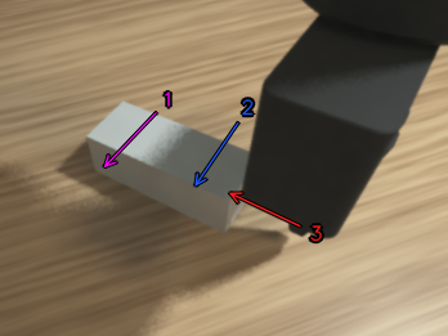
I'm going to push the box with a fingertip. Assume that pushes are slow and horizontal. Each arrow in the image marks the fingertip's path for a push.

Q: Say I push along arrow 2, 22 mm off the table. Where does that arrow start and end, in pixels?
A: From [237, 122] to [195, 184]

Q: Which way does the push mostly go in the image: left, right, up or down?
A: down

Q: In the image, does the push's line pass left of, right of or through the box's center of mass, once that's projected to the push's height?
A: Right of it

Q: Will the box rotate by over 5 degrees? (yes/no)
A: yes
